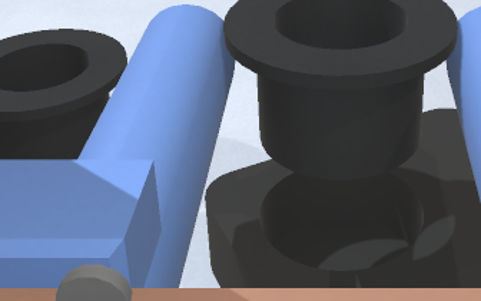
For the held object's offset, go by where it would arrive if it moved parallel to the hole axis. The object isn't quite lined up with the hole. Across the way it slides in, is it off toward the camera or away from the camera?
away
